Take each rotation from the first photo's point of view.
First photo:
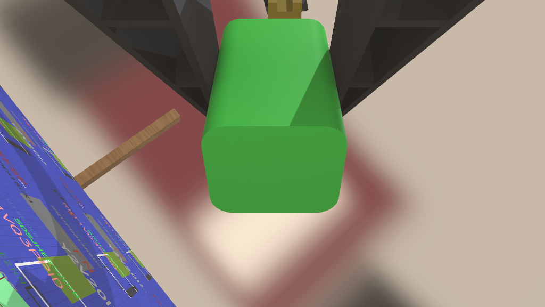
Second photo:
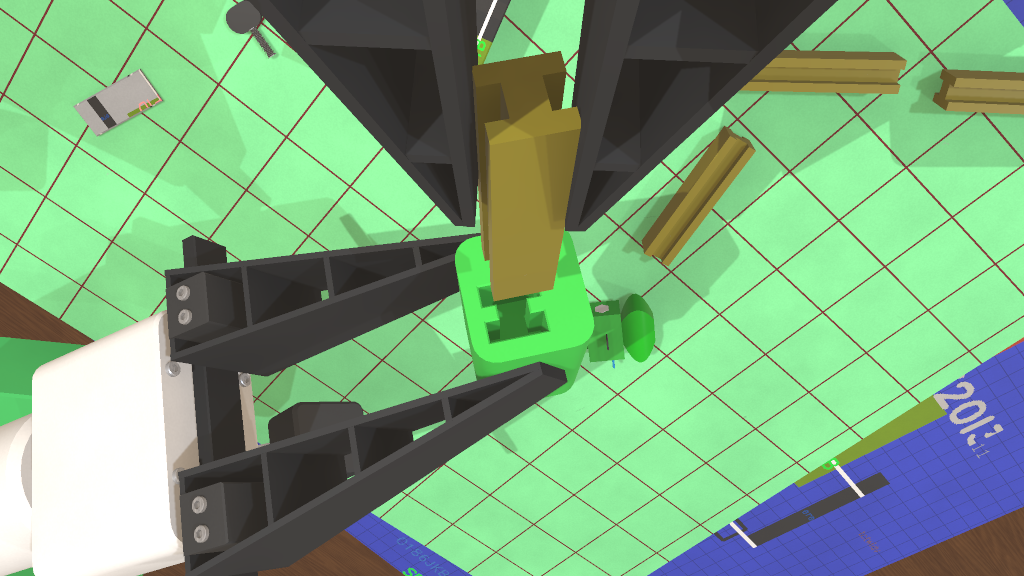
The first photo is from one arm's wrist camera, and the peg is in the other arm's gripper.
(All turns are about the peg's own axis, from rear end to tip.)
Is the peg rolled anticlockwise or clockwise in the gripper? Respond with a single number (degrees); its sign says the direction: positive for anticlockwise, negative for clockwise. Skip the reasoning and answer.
-15
